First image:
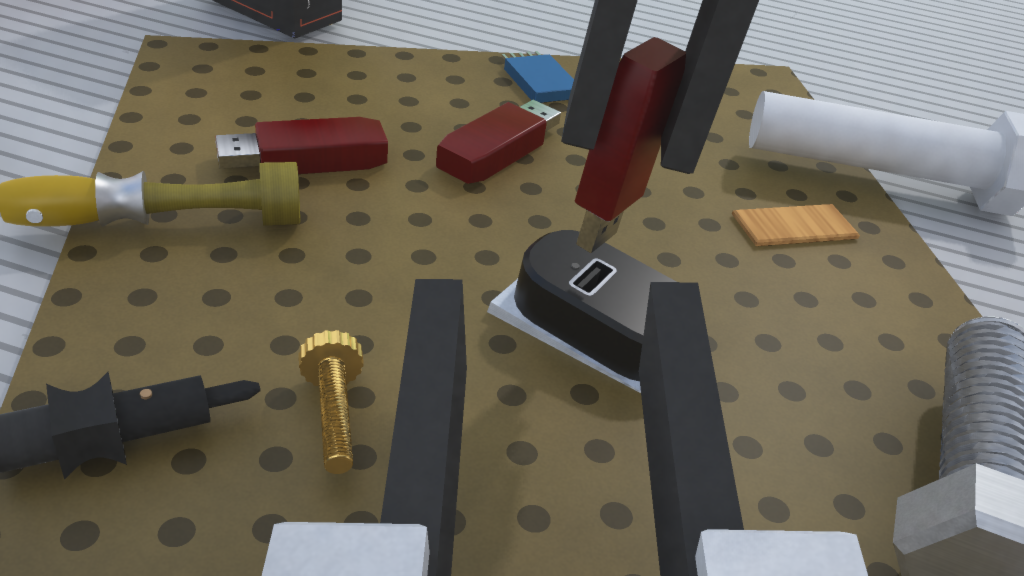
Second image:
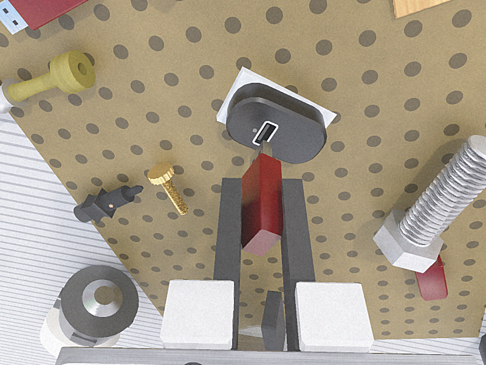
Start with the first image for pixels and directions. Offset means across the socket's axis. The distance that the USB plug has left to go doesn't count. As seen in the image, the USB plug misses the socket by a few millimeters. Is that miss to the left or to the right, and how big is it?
To the left, 2.0 mm

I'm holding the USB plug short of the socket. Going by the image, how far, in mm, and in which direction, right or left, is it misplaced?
2.0 mm, left

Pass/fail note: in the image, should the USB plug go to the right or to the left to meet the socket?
To the right

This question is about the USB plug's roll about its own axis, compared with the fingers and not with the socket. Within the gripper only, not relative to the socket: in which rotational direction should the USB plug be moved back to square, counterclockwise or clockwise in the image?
Counterclockwise

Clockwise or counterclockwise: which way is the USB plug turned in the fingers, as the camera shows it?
clockwise

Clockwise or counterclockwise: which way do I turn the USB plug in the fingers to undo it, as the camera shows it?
counterclockwise
